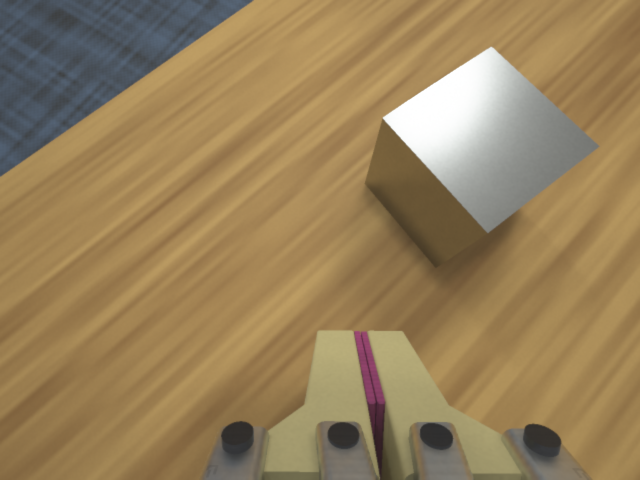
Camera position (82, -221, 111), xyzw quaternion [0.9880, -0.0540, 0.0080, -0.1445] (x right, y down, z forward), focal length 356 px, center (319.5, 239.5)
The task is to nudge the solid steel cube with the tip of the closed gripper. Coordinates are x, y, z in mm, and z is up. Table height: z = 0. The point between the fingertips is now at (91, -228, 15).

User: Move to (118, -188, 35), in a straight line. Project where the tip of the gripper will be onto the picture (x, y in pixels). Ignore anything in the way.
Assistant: (455, 182)

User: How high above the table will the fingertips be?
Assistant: 35 mm

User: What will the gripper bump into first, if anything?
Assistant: The solid steel cube

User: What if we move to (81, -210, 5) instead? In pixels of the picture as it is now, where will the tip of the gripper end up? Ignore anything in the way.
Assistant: (312, 308)
